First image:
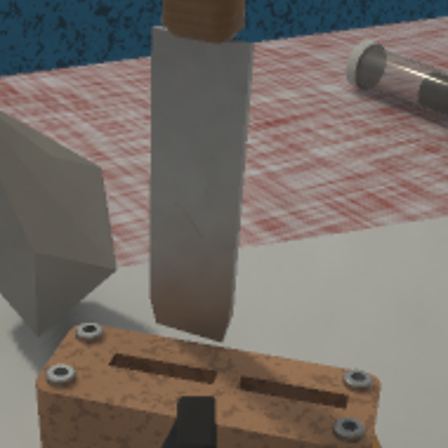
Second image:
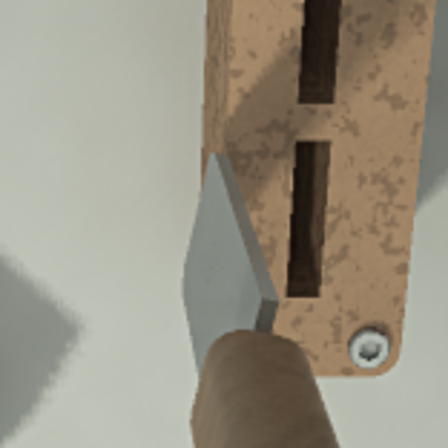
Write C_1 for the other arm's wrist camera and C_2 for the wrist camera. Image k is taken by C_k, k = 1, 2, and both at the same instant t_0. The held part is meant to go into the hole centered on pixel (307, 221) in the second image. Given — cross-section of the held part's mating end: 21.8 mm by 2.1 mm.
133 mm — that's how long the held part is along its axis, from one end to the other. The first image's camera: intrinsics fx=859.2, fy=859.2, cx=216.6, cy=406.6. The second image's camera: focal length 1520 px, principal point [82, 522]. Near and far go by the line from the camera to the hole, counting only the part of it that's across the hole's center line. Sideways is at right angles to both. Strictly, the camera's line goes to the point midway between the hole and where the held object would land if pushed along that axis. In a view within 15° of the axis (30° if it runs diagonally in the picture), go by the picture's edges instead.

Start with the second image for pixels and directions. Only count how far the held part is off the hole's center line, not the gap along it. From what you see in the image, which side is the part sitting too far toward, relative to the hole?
The left

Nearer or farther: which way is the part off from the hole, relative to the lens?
Nearer

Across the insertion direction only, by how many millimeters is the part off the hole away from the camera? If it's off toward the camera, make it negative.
-8 mm

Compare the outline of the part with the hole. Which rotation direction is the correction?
Counterclockwise

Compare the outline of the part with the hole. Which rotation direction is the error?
Clockwise
